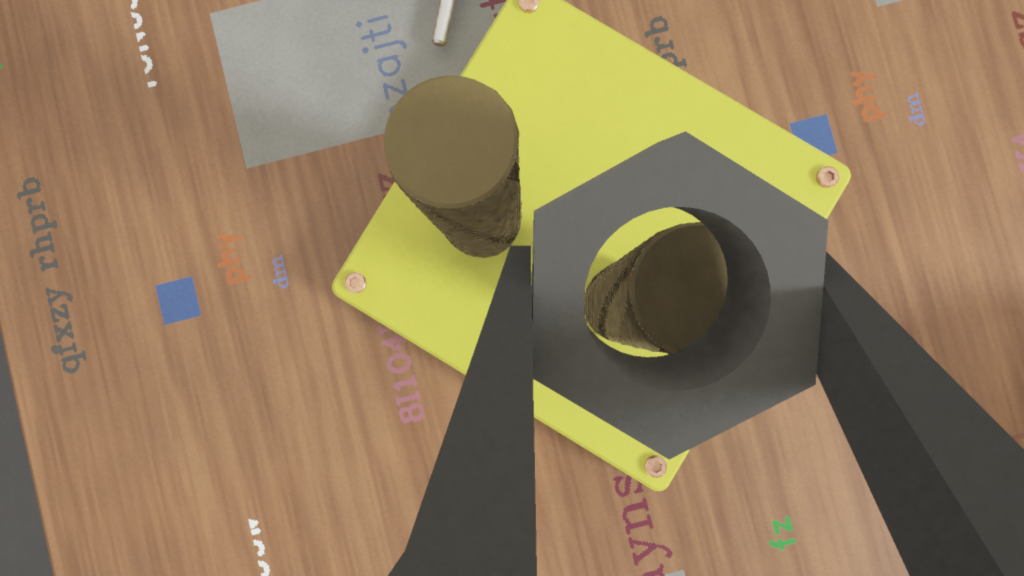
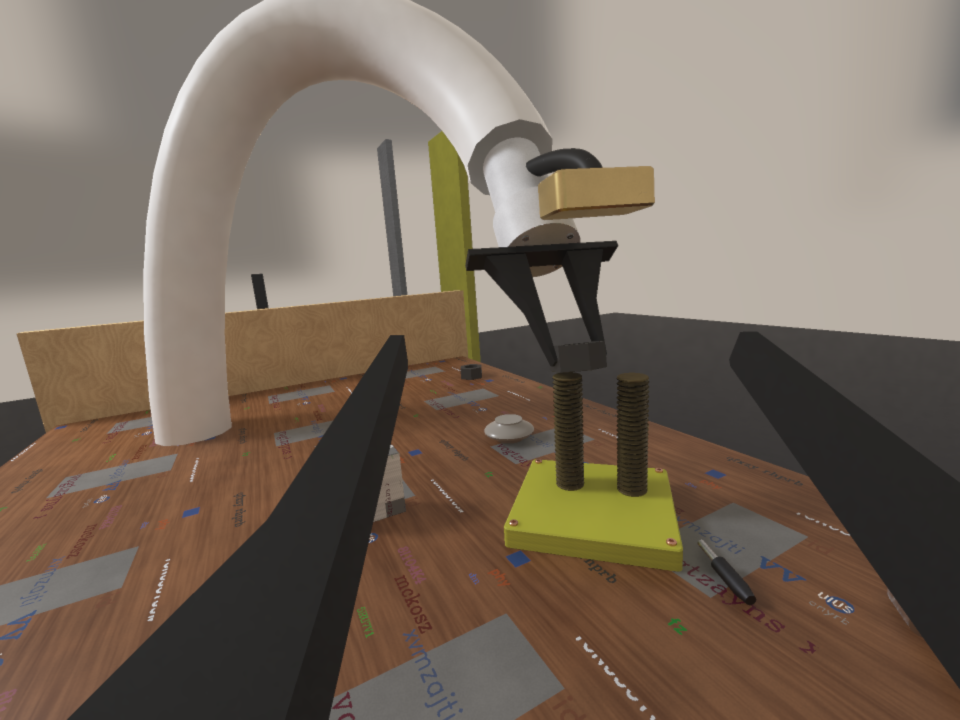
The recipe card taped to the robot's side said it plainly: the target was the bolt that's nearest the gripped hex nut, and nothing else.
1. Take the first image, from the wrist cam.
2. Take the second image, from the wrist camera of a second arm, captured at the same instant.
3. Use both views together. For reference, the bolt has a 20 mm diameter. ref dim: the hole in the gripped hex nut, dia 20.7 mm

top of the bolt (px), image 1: (699, 289)
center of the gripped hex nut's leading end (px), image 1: (650, 281)
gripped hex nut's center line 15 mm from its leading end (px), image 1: (673, 297)
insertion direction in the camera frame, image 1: [0.02, 0.05, 1.00]
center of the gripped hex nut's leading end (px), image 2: (578, 369)
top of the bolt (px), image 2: (567, 375)
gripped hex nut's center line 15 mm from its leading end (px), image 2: (575, 346)
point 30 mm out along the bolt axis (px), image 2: (566, 330)
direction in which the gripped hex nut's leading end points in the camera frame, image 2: [0.11, 0.99, 0.04]
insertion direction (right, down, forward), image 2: [0.07, 0.97, 0.21]
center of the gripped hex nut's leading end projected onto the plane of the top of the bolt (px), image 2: (578, 374)
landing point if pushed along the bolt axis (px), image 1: (646, 283)
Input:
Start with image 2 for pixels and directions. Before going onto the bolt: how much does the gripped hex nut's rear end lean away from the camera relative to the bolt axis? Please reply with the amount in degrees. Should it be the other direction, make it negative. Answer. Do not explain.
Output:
9
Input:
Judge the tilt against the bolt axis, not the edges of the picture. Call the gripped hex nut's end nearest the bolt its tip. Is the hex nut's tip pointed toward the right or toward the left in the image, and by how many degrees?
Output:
Toward the right, 4°
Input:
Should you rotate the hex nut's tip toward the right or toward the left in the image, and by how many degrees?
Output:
Toward the left, 4°
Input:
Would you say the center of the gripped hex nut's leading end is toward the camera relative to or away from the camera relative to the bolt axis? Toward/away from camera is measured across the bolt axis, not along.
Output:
away
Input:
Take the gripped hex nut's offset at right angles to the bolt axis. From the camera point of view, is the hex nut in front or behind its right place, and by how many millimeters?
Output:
Behind, 2.3 mm
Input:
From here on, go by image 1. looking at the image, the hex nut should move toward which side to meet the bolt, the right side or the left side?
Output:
the right side
